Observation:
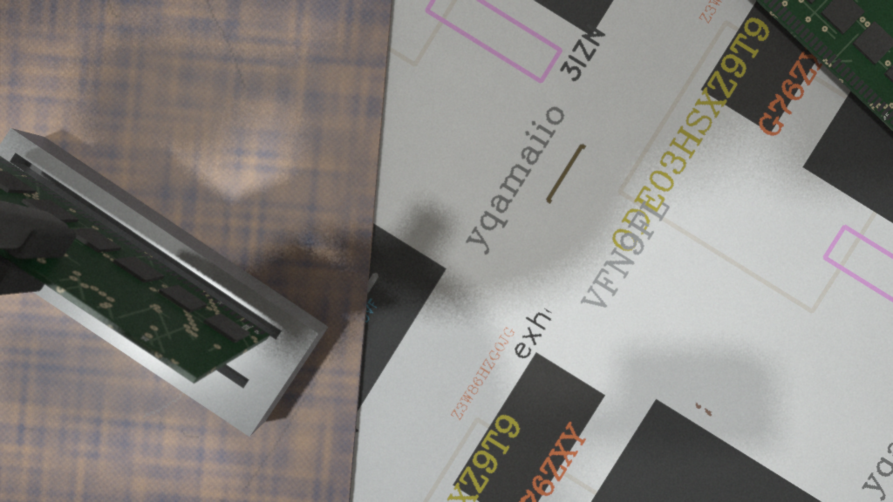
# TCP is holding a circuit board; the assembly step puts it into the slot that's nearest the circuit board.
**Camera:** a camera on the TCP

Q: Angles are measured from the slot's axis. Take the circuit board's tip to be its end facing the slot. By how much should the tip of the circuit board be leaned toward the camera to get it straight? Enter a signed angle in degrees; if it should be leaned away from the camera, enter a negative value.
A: -2°
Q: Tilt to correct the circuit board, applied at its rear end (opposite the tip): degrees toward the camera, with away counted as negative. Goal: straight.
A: 2°
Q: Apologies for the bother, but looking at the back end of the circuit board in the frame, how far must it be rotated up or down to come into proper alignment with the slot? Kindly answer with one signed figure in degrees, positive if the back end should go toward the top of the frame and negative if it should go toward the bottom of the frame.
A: +3°
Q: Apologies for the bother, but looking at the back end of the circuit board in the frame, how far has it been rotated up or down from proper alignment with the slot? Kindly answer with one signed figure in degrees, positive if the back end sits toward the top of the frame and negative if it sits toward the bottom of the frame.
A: -3°
